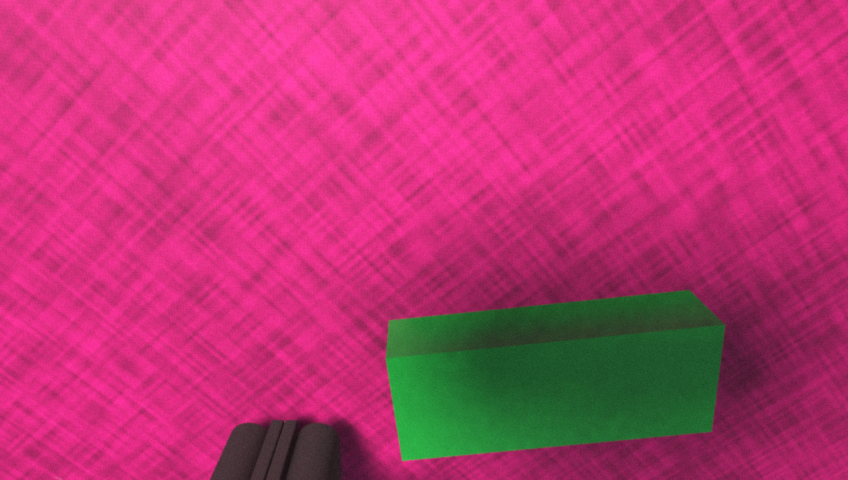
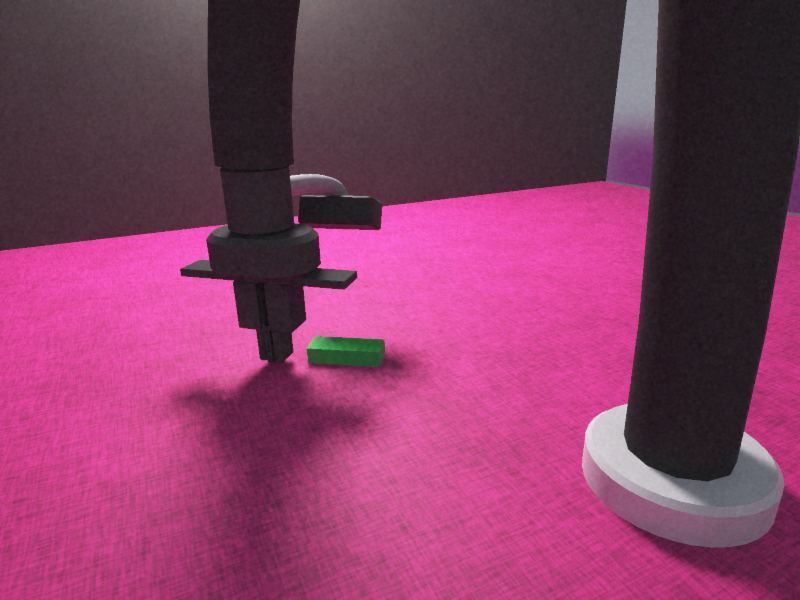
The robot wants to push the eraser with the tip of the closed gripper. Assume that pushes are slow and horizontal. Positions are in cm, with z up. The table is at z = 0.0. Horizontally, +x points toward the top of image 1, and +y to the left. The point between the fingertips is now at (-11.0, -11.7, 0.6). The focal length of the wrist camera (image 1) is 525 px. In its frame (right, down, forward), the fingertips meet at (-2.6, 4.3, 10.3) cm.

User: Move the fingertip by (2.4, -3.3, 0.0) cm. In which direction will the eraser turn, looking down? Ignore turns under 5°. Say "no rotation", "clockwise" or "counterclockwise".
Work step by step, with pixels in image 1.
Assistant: The push goes from (289, 459) to (459, 353).
In image 1, it goes mostly right.
The center of mass is at (546, 374).
The push's line passes above the center of mass.
Pushing right, above the center of mass, turns it clockwise.
Answer: clockwise
